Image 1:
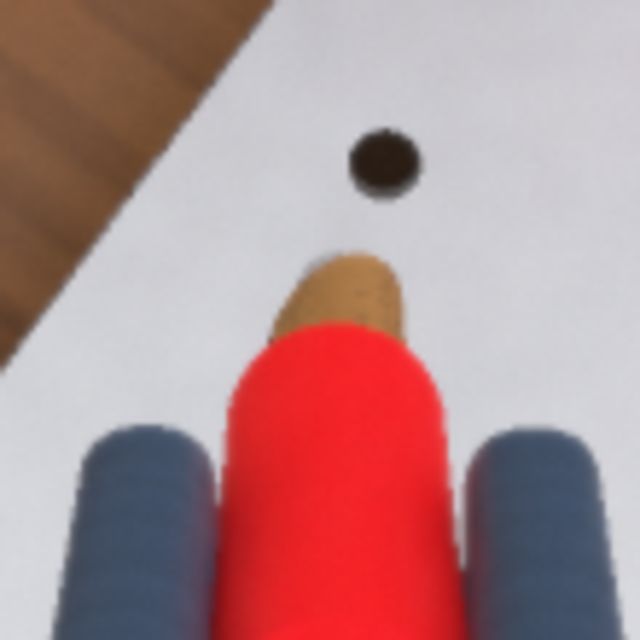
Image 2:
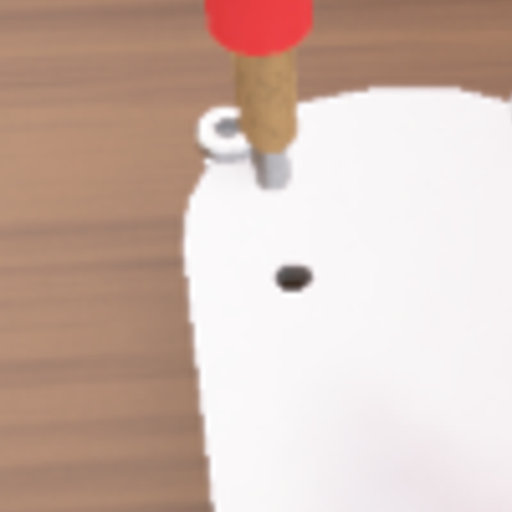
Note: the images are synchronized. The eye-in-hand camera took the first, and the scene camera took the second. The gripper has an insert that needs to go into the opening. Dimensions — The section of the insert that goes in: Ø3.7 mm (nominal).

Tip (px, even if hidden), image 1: (333,285)
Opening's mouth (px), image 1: (385,165)
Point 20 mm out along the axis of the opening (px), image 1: (390,284)
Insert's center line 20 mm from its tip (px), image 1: (335,422)
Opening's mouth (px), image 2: (293,277)
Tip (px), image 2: (272,181)
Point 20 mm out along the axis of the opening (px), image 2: (284,134)
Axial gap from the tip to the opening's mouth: 0.016 m
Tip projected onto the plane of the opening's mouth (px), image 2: (280,298)
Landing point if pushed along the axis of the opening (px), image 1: (333,187)

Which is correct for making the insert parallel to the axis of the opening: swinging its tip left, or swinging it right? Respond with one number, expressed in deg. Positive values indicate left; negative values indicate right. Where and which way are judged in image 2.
1

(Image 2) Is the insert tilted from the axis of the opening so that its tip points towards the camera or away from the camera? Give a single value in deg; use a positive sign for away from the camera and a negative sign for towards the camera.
-1

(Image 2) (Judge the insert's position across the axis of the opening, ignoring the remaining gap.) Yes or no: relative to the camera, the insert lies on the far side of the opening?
No

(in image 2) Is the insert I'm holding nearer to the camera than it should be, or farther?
It's nearer than it should be.

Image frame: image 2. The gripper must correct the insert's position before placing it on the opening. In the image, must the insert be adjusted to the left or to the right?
To the right

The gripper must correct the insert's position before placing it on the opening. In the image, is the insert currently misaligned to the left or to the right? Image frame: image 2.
To the left

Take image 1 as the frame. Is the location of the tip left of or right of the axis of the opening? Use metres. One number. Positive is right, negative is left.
-0.003

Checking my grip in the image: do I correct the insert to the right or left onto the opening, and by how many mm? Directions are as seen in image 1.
Right, 3 mm
